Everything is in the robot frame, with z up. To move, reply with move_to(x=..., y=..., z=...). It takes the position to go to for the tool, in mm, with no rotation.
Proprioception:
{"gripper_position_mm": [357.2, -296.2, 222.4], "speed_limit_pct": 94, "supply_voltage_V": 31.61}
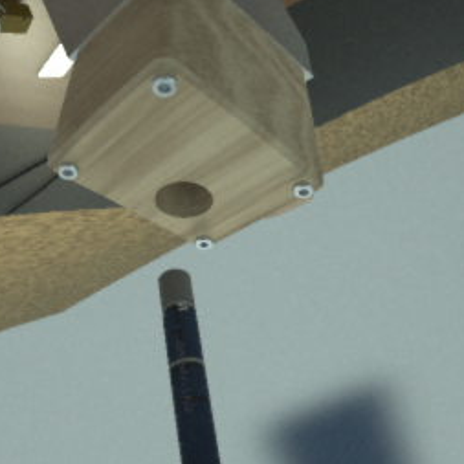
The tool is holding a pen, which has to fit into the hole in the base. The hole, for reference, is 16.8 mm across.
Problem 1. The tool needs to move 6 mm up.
move_to(x=357.2, y=-296.2, z=228.4)
